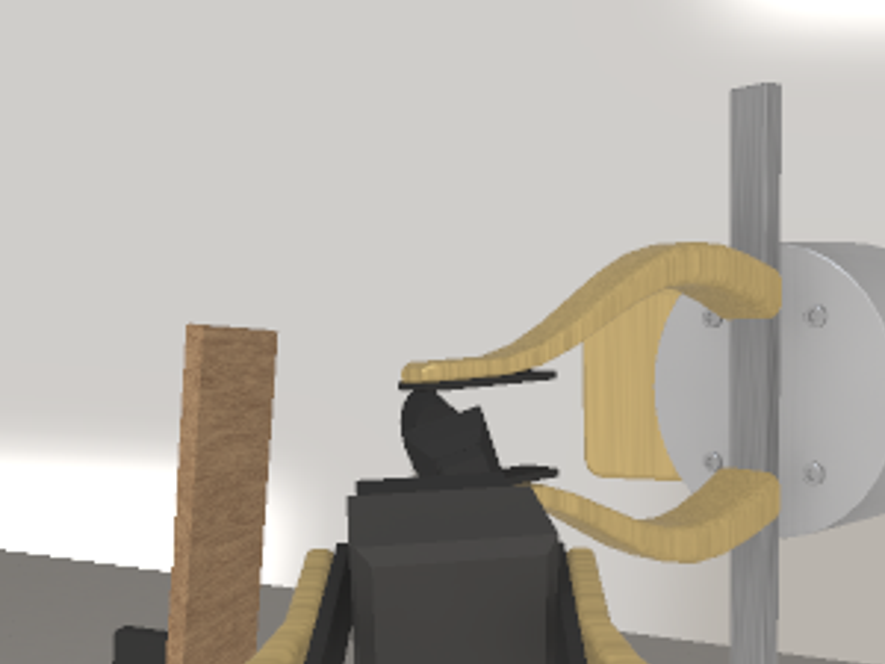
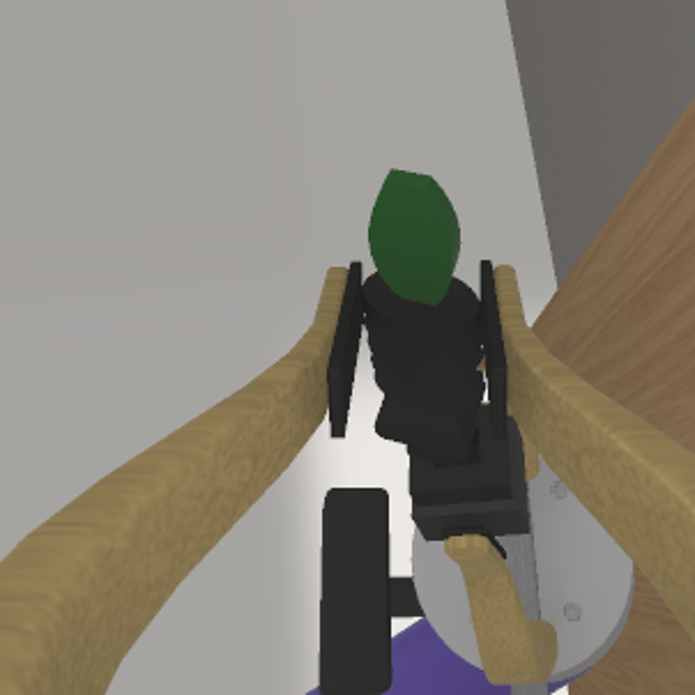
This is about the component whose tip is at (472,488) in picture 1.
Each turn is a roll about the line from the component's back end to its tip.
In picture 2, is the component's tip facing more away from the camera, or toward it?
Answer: Away
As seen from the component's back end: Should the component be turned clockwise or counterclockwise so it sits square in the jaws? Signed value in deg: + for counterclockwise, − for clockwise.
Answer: 16
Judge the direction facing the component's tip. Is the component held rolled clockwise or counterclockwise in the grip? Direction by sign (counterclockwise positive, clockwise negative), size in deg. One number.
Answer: 16
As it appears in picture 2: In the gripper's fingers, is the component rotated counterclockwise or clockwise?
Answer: Clockwise
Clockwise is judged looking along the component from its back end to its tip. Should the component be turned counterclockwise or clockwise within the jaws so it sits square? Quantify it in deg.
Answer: Counterclockwise, 16°
